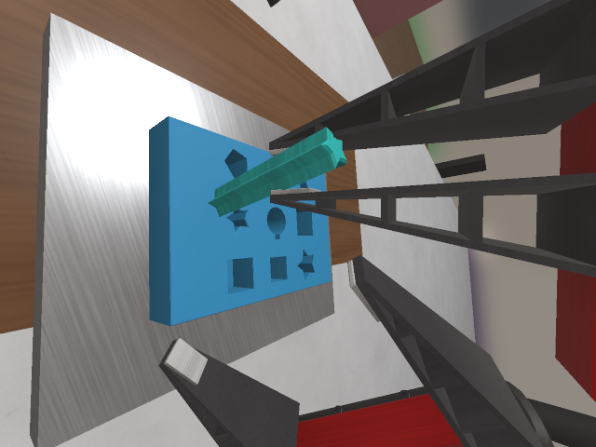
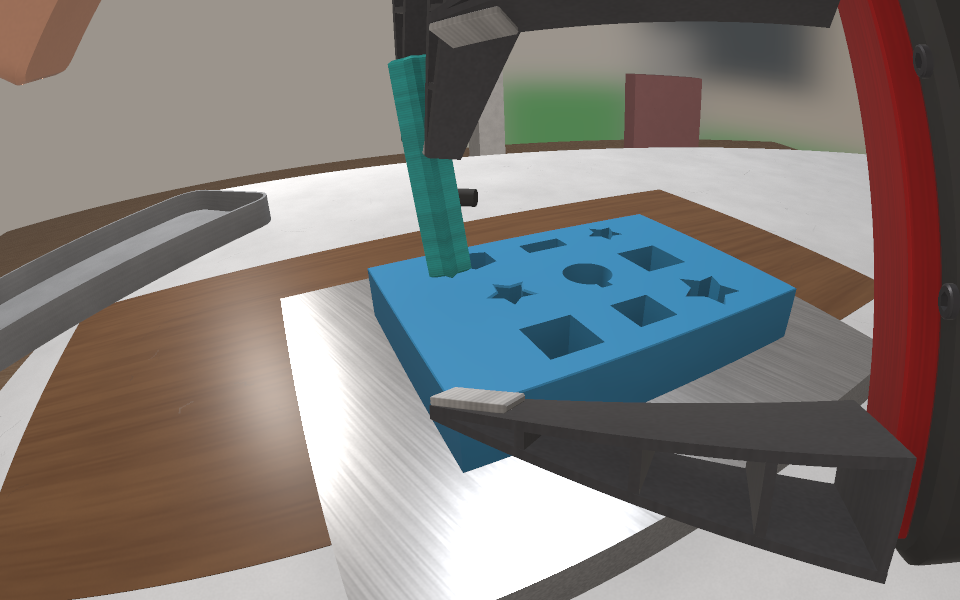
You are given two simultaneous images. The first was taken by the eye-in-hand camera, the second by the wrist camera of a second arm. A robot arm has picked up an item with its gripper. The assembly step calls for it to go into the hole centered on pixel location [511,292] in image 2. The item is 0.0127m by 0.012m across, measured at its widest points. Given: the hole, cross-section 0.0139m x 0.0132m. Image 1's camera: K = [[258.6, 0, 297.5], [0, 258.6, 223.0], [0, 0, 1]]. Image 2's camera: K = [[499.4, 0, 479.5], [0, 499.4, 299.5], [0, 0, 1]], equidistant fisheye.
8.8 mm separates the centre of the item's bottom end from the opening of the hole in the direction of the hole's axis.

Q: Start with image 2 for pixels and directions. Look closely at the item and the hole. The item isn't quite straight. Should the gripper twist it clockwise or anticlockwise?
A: clockwise

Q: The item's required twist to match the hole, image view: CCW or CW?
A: CW

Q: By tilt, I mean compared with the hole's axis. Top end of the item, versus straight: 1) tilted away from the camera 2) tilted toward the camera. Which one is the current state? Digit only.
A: 1

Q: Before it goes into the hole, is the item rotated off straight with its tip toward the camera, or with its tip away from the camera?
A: It's rotated with its tip toward the camera.

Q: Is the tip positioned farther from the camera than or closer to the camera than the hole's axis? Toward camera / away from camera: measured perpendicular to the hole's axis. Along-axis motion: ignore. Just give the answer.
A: Closer

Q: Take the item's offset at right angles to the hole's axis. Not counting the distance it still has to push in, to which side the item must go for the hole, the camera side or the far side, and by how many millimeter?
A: To the far side, 2 mm.

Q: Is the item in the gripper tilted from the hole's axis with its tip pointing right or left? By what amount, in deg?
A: Right, 7 degrees

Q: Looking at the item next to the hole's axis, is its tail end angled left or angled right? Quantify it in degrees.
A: Left, 7 degrees

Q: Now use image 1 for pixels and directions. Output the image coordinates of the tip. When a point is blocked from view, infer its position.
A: [220, 203]

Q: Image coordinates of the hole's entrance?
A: [239, 218]

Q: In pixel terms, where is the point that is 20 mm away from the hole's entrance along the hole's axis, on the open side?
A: [266, 214]

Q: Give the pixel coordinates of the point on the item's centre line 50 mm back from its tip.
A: [302, 164]

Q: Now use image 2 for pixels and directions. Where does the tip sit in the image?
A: [450, 272]

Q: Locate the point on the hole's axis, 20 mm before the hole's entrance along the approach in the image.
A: [509, 231]

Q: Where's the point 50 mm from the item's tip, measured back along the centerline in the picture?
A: [418, 104]

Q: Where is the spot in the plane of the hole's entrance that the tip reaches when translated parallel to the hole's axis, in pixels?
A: [452, 298]

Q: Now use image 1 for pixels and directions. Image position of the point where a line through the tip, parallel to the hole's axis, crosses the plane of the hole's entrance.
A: [209, 206]

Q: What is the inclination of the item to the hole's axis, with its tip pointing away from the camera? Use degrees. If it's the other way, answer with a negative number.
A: +3

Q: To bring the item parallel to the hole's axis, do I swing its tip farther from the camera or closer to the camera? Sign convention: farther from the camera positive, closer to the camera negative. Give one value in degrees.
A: -3
